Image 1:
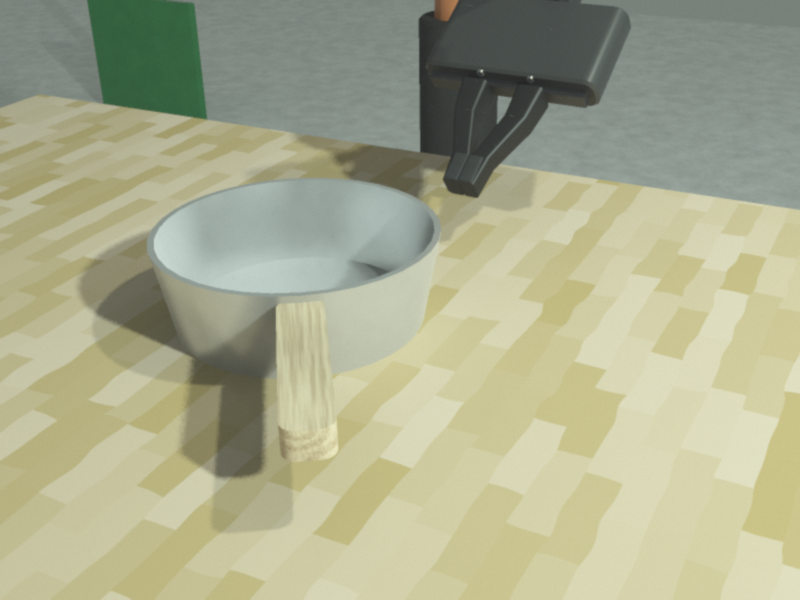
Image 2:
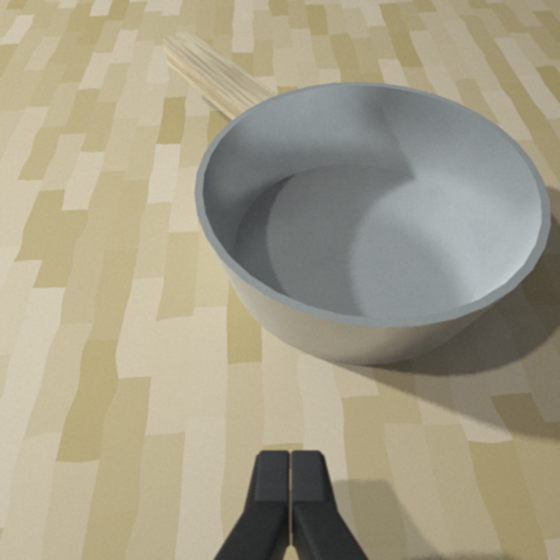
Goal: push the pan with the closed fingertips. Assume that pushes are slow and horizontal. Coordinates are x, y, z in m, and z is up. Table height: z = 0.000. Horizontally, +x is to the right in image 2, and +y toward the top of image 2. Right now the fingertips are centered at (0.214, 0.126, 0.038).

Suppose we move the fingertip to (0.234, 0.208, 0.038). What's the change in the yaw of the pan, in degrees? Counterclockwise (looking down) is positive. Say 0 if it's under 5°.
0

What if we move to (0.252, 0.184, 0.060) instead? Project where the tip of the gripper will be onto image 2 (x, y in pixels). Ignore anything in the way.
(400, 275)

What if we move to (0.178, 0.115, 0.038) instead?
(169, 514)

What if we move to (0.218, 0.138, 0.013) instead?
(300, 452)

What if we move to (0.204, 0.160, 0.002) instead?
(265, 404)
